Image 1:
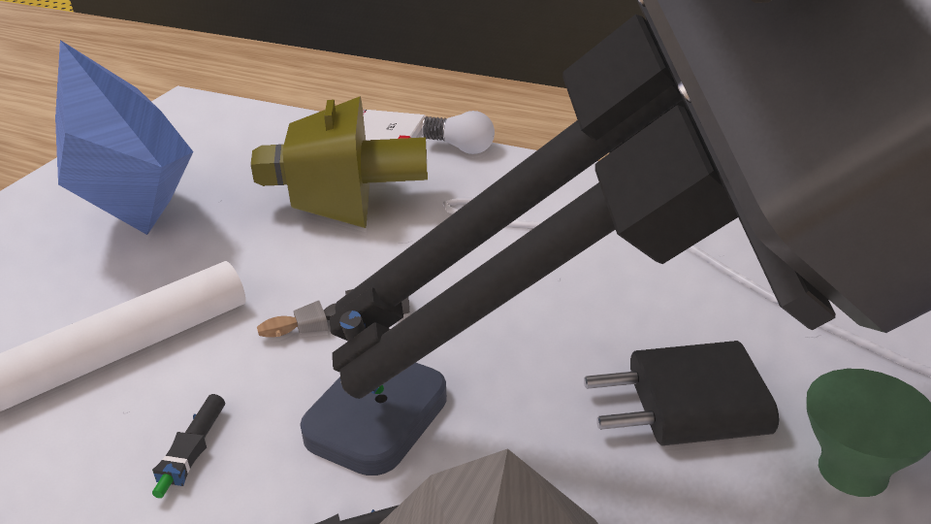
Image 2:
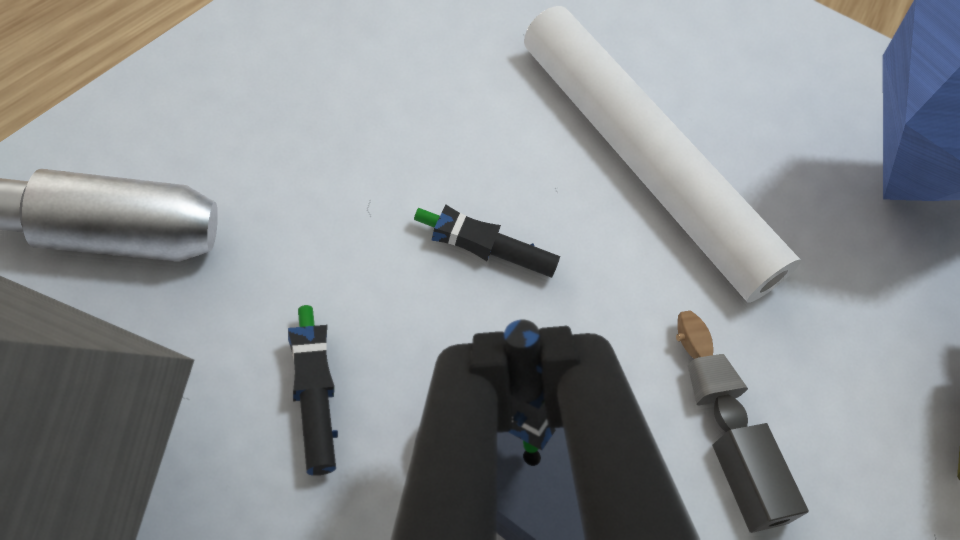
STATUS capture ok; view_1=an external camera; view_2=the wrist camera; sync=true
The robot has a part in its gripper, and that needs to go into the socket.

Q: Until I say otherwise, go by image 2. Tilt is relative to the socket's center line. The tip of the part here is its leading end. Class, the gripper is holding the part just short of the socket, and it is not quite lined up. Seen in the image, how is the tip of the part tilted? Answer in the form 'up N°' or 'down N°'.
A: down 7°
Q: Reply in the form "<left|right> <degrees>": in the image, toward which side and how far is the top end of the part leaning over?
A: left 16
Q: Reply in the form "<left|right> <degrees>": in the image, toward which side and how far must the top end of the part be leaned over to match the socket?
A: right 16
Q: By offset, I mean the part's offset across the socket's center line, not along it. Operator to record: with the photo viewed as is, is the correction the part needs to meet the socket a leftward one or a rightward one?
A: Rightward
